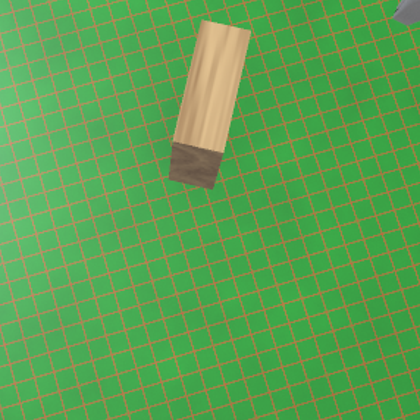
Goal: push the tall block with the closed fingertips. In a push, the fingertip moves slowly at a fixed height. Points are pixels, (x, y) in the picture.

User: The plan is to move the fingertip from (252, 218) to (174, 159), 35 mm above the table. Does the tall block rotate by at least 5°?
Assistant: Yes
